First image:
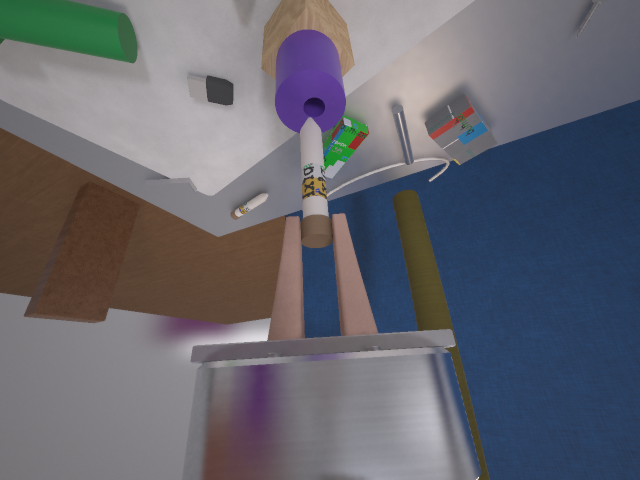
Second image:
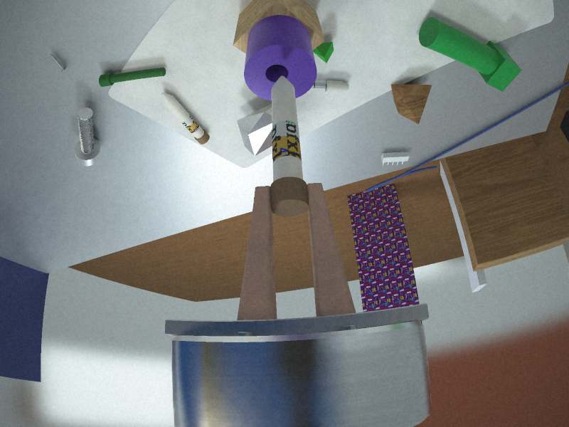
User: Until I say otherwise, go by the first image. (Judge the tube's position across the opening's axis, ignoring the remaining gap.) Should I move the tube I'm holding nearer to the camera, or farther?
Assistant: I should move it nearer.
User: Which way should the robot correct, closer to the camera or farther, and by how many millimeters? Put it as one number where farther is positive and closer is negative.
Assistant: -2.2 mm
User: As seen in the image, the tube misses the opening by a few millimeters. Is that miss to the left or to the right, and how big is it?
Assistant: To the left, 3.3 mm
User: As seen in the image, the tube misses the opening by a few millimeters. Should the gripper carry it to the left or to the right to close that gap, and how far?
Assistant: To the right, 3.3 mm
